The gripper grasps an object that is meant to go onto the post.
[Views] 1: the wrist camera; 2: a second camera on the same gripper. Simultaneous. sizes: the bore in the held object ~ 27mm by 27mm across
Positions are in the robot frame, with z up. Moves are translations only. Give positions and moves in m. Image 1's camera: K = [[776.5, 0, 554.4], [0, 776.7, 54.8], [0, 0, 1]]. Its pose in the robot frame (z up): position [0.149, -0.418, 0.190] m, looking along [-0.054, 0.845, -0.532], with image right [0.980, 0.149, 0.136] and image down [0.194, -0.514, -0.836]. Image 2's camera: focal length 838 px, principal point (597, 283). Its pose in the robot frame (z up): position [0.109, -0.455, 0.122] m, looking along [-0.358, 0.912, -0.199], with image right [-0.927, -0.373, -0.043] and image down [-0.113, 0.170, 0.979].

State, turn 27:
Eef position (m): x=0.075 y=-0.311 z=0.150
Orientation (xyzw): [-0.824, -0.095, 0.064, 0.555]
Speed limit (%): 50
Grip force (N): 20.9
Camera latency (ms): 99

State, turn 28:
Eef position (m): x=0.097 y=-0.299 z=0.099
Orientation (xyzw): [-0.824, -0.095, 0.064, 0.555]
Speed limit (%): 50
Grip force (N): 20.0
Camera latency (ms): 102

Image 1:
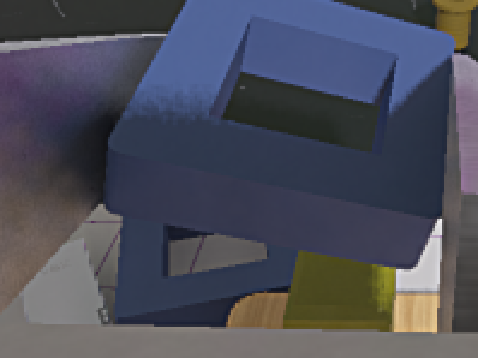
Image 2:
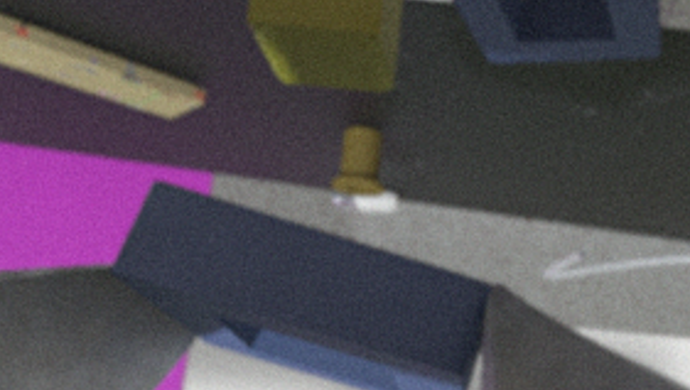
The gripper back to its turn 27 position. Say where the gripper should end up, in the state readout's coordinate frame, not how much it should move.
x=0.075 y=-0.311 z=0.150
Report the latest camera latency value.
102 ms
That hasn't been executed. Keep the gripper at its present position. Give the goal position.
x=0.097 y=-0.299 z=0.099
